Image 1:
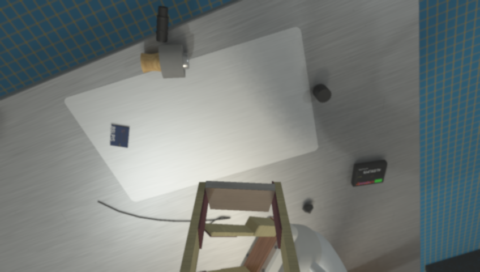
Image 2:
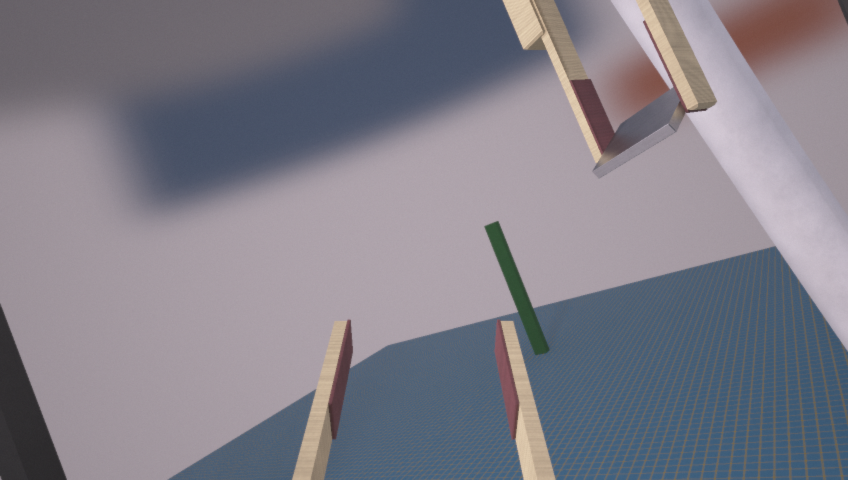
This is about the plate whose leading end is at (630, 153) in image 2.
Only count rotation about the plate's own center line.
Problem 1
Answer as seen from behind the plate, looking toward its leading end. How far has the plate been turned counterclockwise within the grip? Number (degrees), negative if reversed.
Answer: -2
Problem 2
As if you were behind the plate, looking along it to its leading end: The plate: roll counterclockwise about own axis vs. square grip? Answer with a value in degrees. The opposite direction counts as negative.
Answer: -2
